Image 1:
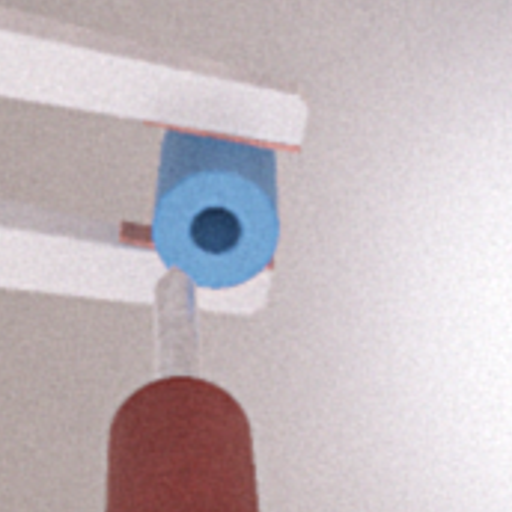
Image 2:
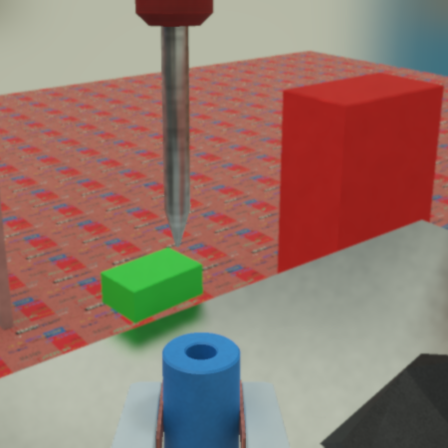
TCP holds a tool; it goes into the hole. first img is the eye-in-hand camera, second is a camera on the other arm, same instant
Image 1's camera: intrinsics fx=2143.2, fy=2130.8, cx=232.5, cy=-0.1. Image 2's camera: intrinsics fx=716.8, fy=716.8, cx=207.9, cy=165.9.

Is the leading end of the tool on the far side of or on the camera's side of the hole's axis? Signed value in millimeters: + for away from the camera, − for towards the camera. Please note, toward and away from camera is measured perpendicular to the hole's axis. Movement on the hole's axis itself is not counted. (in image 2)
-4.7
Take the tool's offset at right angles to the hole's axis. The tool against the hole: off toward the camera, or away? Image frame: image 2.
toward the camera
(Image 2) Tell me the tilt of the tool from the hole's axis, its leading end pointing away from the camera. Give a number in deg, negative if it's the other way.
-2.4
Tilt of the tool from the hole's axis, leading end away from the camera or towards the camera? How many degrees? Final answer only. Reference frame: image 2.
Towards, 2.4°
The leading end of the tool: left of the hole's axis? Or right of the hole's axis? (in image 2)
Left
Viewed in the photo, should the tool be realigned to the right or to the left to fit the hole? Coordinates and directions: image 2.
Right
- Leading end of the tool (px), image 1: (174, 267)
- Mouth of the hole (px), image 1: (215, 231)
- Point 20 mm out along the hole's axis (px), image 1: (213, 300)
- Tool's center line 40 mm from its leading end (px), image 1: (180, 446)
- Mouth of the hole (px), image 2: (201, 350)
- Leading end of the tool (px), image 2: (177, 246)
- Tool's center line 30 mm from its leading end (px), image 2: (175, 70)
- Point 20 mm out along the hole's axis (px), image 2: (201, 250)
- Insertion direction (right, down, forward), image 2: [0.00, 0.96, 0.27]
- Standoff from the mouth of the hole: 22.8 mm
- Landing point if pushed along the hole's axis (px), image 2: (179, 364)
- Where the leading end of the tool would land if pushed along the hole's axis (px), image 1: (180, 191)
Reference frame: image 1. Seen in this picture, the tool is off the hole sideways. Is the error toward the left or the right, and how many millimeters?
Toward the left, 4.2 mm
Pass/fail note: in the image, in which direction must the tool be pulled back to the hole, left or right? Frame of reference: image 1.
Right
